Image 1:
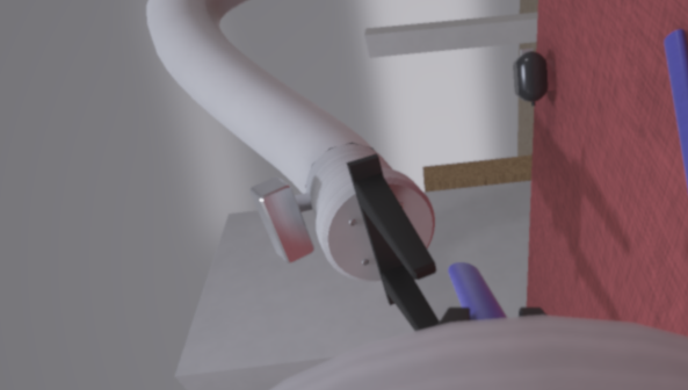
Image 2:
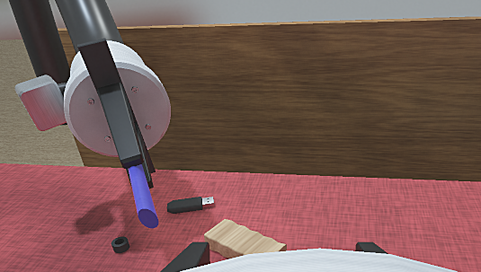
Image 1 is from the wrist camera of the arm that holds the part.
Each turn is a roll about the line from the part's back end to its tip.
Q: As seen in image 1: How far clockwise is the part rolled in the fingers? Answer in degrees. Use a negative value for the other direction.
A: 17
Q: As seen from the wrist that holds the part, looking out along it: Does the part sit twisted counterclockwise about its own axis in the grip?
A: no
